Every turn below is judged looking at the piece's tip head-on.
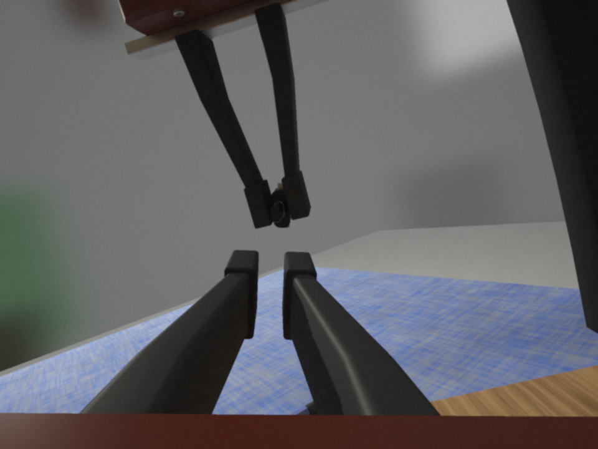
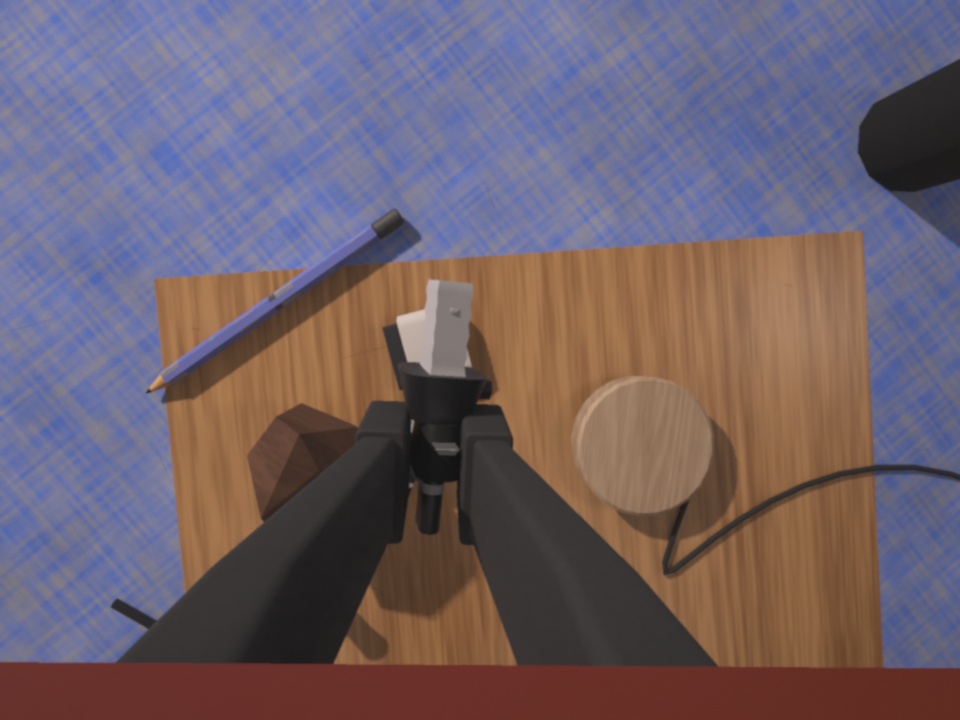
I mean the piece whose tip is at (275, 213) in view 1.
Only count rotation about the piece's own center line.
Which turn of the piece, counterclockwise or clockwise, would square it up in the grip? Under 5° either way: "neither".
counterclockwise
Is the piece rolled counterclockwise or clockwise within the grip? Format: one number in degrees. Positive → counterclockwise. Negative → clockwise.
-10
